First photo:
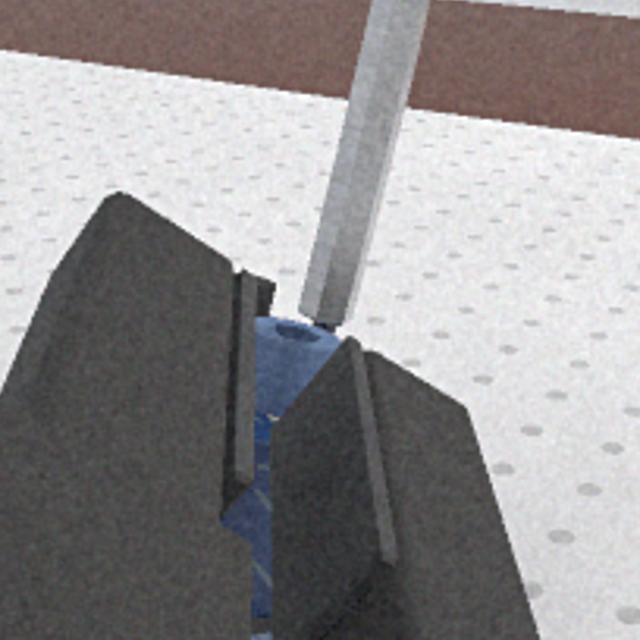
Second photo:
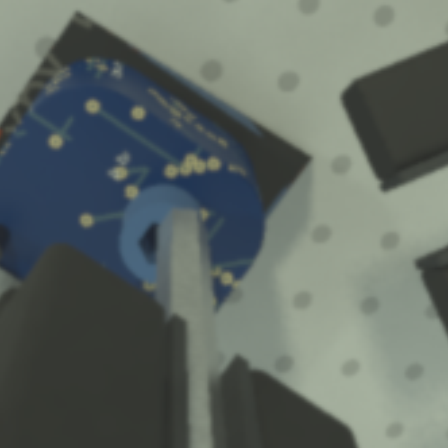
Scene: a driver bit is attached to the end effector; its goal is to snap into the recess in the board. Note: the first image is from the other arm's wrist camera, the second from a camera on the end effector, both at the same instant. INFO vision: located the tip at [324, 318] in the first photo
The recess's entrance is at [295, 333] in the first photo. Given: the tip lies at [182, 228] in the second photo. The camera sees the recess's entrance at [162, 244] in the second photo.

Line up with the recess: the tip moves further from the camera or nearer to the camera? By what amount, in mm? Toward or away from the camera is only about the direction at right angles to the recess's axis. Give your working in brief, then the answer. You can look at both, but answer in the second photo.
The second photo: tip at [182, 228], recess at [162, 244]
The first photo: tip at [324, 318], recess at [295, 333]
Let g be the gap along the axis, d the offset away from the second photo's camera, and s the offset to the right in the second photo
s ≈ 2.7 mm
In the second photo it looks -2.2 mm out along the axis: 0.34 g + 0.94 d - 0.03 s = -2.2
In the first photo it looks 2.4 mm out along the axis: 0.97 g + 0.06 d - 0.25 s = 2.4
Solving: g = 3.4 mm, d = -3.5 mm
Answer: further, 3.5 mm
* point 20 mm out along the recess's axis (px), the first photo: [336, 167]
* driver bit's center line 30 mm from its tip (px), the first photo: [387, 59]
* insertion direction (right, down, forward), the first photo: [-0.23, 0.97, 0.02]
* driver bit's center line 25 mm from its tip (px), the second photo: [184, 303]
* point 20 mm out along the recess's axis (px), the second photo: [160, 302]
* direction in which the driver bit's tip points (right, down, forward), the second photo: [0.00, -0.21, 0.98]
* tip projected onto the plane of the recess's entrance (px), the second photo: [182, 220]
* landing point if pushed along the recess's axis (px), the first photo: [316, 346]
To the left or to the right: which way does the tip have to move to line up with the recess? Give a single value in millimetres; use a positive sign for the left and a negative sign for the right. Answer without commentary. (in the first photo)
2.8
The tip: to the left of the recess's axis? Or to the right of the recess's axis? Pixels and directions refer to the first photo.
right
